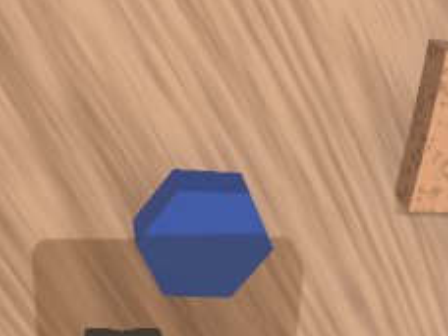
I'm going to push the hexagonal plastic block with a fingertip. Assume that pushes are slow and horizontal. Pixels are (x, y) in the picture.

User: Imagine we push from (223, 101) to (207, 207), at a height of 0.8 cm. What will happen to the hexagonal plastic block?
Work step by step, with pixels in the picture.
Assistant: In the picture, it goes mostly down.
The center of mass is at (202, 234).
The push's line passes through the center of mass.
Pushing down, through the center of mass, slides it with almost no turn.
Answer: It slides along with almost no turn.
